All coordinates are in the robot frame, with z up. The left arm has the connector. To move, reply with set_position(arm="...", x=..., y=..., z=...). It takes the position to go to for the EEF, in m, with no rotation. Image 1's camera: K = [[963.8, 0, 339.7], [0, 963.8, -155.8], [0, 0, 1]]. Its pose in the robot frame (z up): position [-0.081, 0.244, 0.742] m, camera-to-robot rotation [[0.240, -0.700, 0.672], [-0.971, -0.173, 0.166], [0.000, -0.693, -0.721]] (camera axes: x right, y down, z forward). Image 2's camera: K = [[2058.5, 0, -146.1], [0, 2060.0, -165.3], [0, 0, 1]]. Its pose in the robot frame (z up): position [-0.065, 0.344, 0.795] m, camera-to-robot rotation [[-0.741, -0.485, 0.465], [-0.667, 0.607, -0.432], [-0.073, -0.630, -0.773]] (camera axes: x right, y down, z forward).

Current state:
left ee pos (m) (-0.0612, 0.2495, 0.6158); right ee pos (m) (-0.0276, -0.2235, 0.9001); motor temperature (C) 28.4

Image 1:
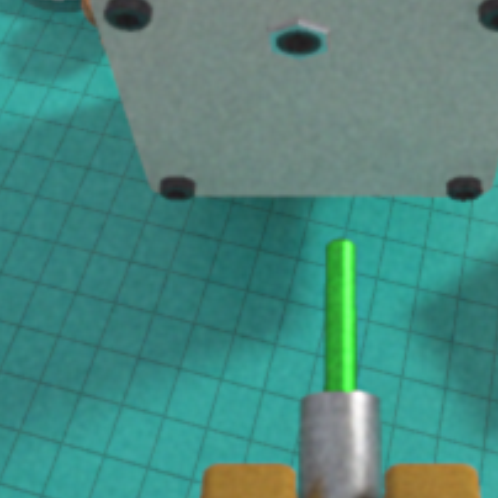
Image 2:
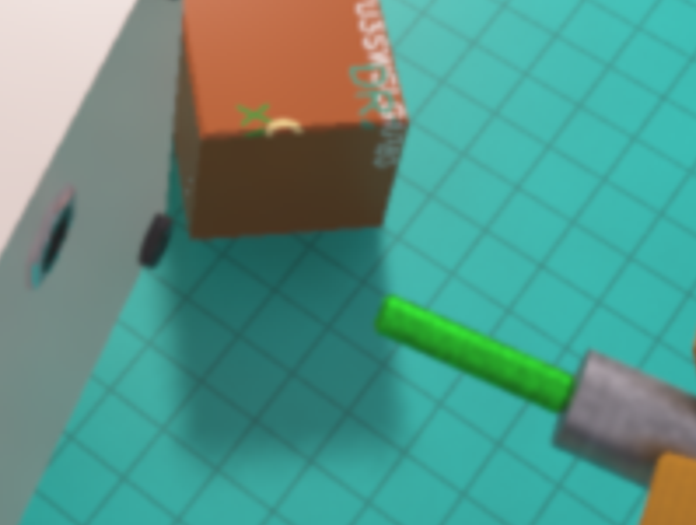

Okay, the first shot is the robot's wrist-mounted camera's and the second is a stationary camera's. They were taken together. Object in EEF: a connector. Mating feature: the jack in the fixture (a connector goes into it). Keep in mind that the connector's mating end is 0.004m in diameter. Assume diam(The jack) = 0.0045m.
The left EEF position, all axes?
(-0.0612, 0.2495, 0.6158)
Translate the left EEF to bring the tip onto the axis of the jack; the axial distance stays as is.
set_position(arm="left", x=-0.0627, y=0.2557, z=0.6158)
